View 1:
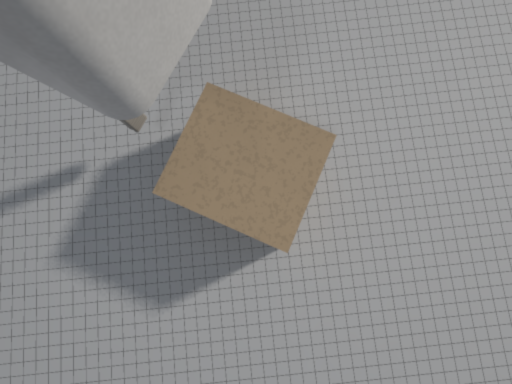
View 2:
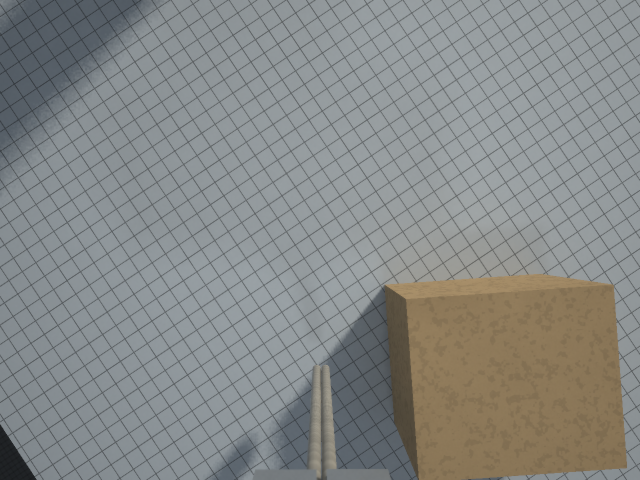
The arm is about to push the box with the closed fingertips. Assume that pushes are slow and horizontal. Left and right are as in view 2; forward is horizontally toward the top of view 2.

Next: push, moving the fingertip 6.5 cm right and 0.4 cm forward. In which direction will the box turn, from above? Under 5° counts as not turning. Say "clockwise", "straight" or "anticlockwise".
straight

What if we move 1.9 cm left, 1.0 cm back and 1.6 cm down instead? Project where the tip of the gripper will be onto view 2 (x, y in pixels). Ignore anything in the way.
(280, 387)
